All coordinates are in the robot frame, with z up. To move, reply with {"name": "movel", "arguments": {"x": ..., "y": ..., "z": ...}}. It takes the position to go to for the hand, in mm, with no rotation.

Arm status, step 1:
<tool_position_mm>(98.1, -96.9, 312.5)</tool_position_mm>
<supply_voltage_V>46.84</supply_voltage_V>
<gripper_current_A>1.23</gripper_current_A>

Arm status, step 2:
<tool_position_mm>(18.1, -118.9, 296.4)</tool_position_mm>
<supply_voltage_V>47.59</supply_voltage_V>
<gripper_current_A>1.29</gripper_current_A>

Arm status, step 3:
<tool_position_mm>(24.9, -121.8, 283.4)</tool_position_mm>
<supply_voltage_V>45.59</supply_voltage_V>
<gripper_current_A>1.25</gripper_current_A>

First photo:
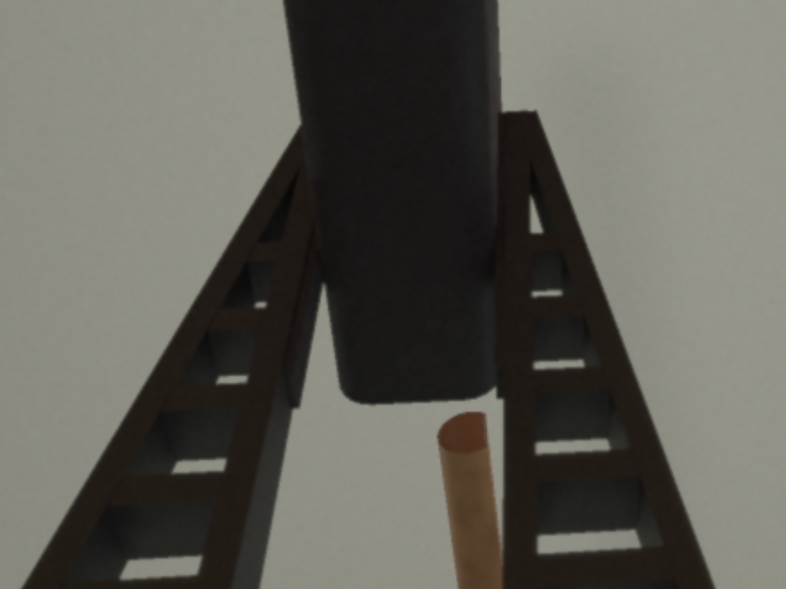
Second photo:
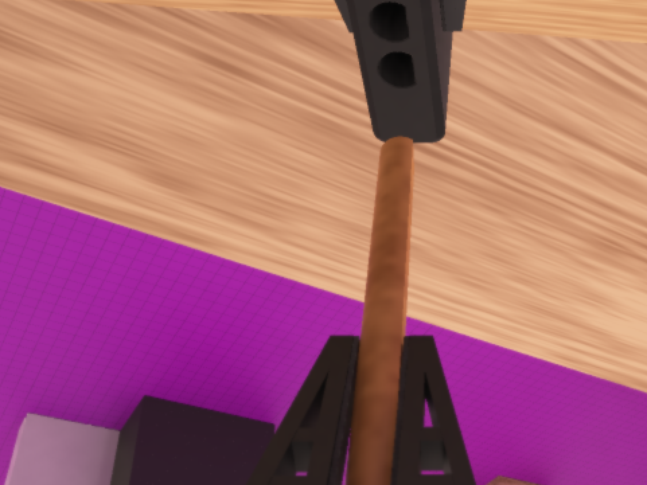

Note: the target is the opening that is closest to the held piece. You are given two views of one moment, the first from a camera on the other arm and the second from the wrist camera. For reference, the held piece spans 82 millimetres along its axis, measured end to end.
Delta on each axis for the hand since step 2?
(6.8, -2.9, -13.0)
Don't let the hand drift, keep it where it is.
{"name": "movel", "arguments": {"x": 24.9, "y": -121.8, "z": 283.4}}
